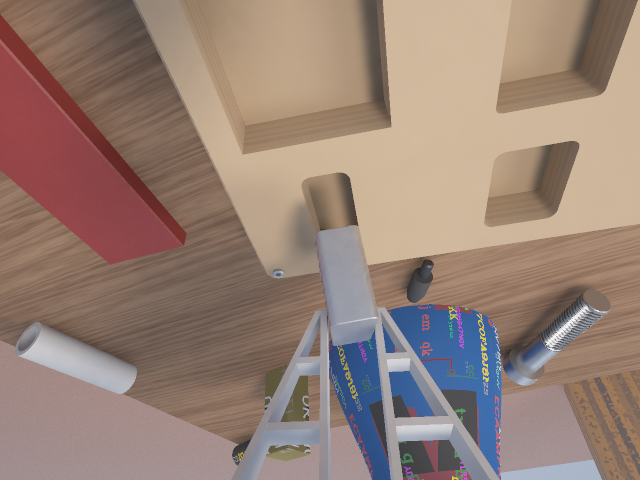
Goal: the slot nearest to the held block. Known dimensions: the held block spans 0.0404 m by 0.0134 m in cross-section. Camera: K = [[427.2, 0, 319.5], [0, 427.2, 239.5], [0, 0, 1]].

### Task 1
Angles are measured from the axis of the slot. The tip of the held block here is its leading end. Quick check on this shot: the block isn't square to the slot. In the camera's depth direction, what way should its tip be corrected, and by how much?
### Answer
Away from the camera, 19°
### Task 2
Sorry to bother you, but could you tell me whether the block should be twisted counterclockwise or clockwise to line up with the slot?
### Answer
Counterclockwise
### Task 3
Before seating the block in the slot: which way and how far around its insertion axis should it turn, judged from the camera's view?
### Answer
counterclockwise 6°
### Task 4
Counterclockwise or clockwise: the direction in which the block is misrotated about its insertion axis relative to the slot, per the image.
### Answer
clockwise
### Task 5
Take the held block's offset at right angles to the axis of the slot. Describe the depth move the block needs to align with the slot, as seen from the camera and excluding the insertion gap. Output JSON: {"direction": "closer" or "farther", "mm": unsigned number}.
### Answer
{"direction": "farther", "mm": 1.4}
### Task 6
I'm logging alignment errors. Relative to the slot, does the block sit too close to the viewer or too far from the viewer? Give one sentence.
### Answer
It sits too close to the viewer.
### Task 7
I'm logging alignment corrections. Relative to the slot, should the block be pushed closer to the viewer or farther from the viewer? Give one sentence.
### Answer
It should be pushed farther from the viewer.
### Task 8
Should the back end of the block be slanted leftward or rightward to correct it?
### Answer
It should be slanted leftward.
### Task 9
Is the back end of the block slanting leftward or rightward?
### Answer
It slants rightward.
